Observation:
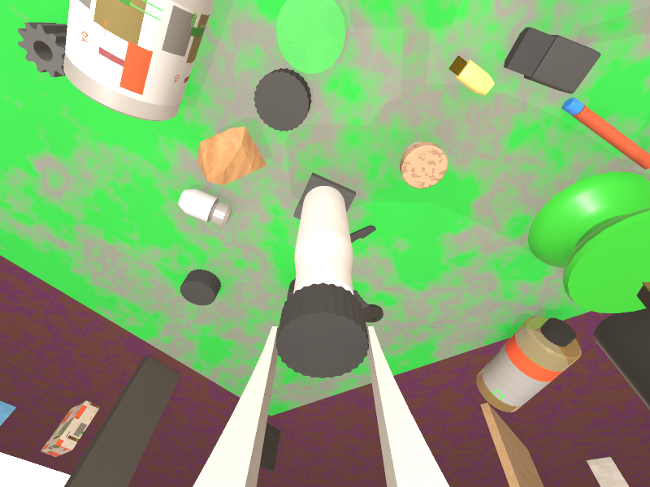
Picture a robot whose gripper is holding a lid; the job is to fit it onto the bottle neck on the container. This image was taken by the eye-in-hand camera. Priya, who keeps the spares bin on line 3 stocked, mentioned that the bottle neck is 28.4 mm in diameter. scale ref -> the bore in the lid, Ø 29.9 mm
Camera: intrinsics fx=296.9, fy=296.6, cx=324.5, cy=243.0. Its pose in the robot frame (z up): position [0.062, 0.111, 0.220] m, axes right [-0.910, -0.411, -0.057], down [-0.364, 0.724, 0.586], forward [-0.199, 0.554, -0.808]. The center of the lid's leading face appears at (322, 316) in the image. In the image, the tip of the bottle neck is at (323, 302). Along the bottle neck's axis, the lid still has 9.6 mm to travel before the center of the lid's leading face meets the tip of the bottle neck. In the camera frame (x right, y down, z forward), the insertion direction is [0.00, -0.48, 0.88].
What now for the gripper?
It's lined up and straight, so slide it straight on.
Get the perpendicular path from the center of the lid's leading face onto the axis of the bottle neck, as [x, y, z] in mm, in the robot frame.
[-0.4, 0.3, 0.0]
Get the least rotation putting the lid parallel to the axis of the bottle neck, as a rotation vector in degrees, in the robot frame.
[0, 0, 0]
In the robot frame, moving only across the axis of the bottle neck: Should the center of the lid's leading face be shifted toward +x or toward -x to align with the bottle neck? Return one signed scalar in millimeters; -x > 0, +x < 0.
0.4
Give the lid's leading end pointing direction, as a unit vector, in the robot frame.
[0.00, 0.14, -0.99]
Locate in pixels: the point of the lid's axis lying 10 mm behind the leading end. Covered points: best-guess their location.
(322, 333)
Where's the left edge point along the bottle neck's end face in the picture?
(293, 302)
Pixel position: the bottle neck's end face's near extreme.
(323, 278)
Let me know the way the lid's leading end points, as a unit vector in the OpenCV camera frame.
[0.00, -0.48, 0.88]
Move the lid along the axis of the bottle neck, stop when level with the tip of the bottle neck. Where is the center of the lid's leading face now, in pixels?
(323, 301)
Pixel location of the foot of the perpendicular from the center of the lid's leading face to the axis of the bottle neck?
(323, 317)
